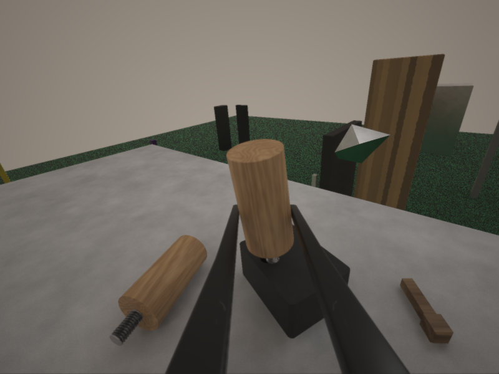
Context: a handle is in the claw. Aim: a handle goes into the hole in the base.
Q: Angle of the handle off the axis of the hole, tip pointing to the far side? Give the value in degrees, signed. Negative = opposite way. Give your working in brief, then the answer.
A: Tip at [272, 258]
50 mm back along its center line: [263, 202]
If it were straight, that would be at [270, 198]
The difference has a component of 3.3 px to the near side
At about 0.78 px/mm, that's 3.3 / 0.78 = 4.2 mm
Its tail end leans asin(4.2 / 50) = 5° that way, so its tip points to the far side
=> 5

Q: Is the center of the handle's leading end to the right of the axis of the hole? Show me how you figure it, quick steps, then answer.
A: Tip at [272, 258], hole at [267, 257]
Gap along the axis ≈ 2.3 mm
Pushed straight in, it lands at [272, 260]
Its miss has a component of 5.4 px right
Scale that way ≈ 1.35 px/mm
Offset = 5.4 / 1.35 = 4.0 mm
=> Yes

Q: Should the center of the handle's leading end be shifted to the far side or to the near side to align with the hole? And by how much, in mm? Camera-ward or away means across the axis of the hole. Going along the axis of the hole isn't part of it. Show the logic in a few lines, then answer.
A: Tip at [272, 258], hole at [267, 257]
Gap along the axis ≈ 2.3 mm
Pushed straight in, it lands at [272, 260]
Its miss has a component of 3.3 px to the near side
Scale that way ≈ 0.97 px/mm
Offset = 3.3 / 0.97 = 3.4 mm
=> 3.4 mm to the far side

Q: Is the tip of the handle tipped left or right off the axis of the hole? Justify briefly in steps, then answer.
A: Tip at [272, 258]
50 mm back along its center line: [263, 202]
If it were straight, that would be at [270, 198]
The difference has a component of 7.4 px left
At about 1.59 px/mm, that's 7.4 / 1.59 = 4.7 mm
Its tail end leans asin(4.7 / 50) = 5° that way, so its tip points right
=> Right

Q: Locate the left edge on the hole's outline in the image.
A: [259, 257]

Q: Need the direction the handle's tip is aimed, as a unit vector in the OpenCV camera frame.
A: [0.17, 0.85, 0.50]

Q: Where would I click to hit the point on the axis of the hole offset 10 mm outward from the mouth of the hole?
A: [266, 247]

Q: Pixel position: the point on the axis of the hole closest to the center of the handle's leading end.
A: [267, 255]
